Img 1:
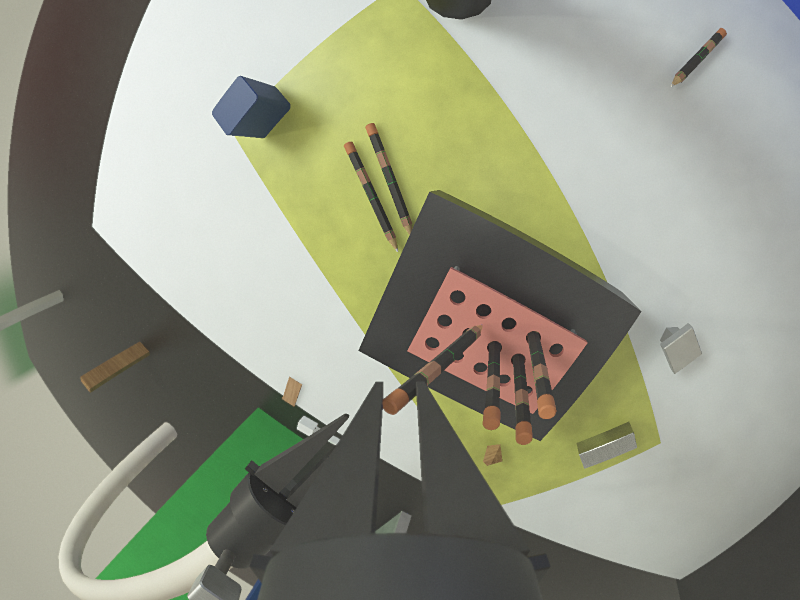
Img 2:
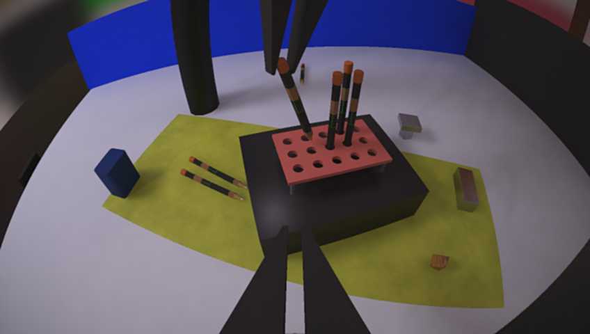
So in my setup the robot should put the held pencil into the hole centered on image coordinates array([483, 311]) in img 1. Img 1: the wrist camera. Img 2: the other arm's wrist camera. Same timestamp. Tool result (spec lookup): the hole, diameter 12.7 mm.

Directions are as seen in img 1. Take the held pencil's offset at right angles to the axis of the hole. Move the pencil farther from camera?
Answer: No

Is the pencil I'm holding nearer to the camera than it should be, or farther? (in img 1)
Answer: It's farther than it should be.

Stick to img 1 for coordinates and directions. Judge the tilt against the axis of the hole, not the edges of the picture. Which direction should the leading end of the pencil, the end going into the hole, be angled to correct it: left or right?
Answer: left

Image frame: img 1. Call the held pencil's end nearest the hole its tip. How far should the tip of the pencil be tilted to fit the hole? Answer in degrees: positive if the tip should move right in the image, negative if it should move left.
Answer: -20°
